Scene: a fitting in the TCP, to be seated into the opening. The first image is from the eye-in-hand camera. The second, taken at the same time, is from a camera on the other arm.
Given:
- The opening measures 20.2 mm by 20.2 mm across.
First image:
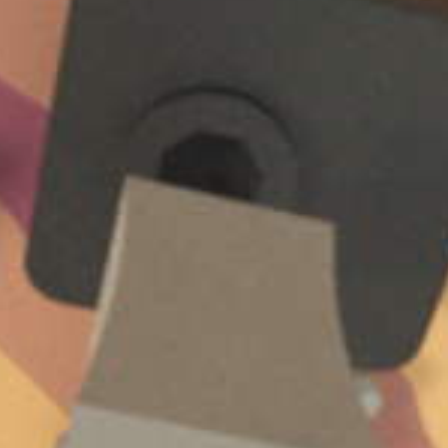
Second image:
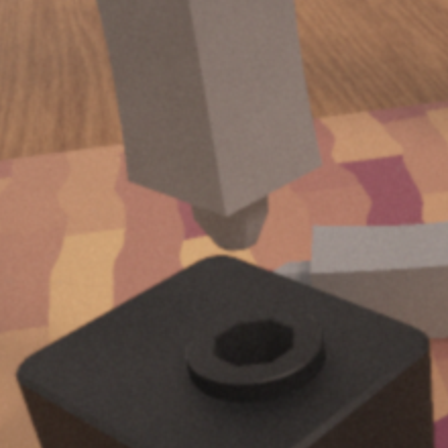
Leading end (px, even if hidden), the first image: (209, 243)
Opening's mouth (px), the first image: (208, 183)
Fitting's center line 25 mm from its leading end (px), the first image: (207, 307)
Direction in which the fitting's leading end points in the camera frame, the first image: [0.00, -0.48, 0.88]
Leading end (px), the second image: (237, 241)
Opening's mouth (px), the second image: (254, 341)
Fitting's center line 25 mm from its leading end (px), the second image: (220, 144)
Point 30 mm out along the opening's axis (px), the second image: (236, 238)
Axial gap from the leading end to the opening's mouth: 28.6 mm
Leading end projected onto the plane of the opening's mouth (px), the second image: (254, 339)
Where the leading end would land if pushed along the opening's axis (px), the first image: (211, 187)
